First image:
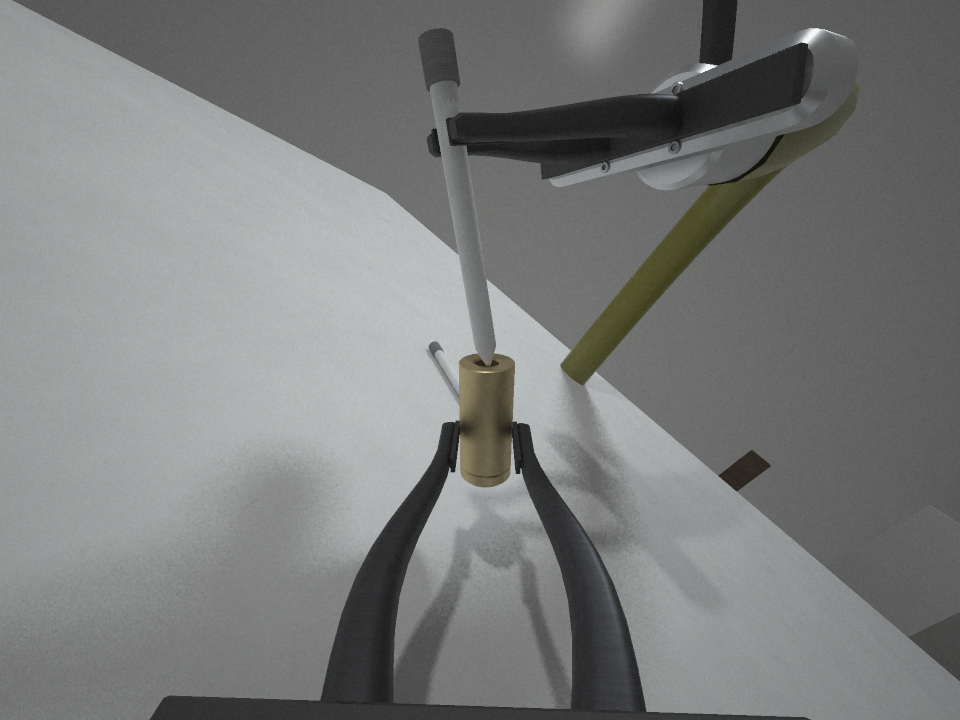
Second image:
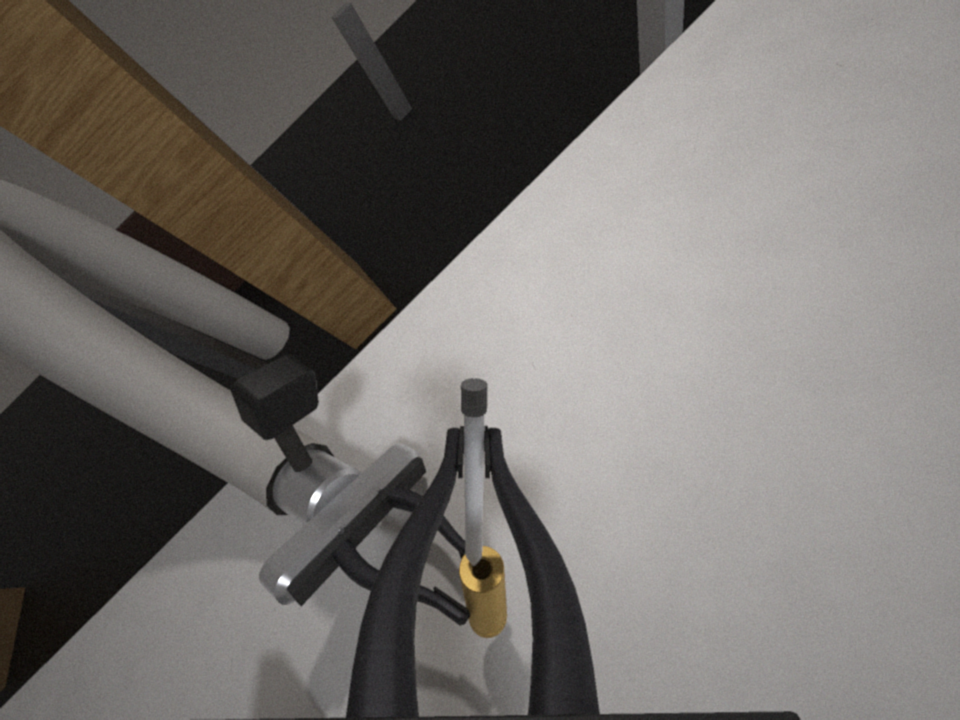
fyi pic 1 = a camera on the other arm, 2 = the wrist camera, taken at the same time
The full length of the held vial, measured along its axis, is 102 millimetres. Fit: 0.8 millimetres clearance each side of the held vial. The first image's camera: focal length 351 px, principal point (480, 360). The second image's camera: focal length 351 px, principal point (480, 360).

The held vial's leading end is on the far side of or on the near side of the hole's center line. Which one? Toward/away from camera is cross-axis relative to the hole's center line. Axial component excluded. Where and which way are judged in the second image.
Far side

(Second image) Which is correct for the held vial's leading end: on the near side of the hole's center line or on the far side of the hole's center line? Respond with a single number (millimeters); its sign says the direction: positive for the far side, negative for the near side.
2.4

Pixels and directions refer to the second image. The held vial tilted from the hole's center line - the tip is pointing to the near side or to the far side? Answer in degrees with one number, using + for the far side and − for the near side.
-7.7

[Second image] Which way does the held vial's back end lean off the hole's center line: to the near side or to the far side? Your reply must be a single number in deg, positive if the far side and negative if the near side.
7.7

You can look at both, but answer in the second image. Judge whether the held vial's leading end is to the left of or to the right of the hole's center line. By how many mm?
3.6 mm left
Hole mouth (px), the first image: (486, 361)
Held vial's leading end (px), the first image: (488, 364)
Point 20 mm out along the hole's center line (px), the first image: (487, 312)
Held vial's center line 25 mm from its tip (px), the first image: (478, 301)
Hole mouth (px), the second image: (481, 567)
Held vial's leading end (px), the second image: (473, 563)
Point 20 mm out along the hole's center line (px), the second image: (478, 545)
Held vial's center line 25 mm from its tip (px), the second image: (473, 528)
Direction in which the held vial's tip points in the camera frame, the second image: [-0.01, 0.91, 0.41]
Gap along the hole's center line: 0.3 mm
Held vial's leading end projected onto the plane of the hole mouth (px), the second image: (473, 564)
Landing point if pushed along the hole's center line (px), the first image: (488, 365)

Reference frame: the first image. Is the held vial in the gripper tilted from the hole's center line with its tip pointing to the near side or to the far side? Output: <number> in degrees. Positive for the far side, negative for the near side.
0.9
